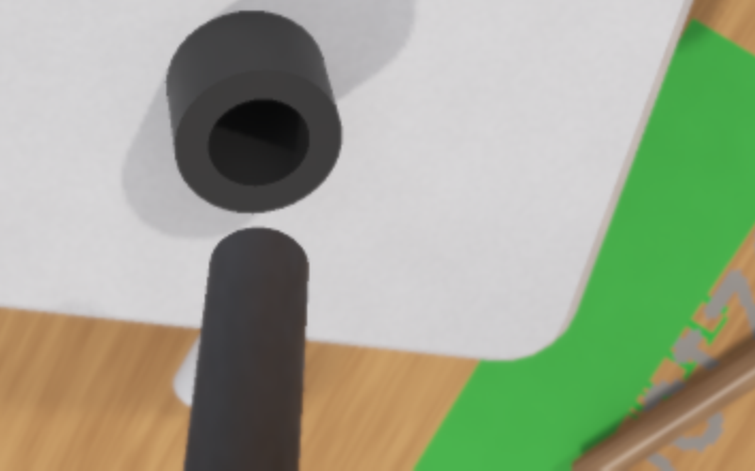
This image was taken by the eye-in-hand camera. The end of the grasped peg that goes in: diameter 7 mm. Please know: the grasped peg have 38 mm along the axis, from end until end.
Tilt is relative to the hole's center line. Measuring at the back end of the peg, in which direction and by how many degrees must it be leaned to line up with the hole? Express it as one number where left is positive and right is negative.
-10°
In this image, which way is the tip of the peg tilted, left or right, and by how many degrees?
Right, 10 degrees
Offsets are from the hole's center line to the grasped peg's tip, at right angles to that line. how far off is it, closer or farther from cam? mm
closer, 3 mm
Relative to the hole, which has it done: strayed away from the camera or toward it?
toward
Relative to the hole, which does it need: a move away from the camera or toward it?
away
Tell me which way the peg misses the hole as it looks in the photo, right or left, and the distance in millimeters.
Left, 2 millimeters
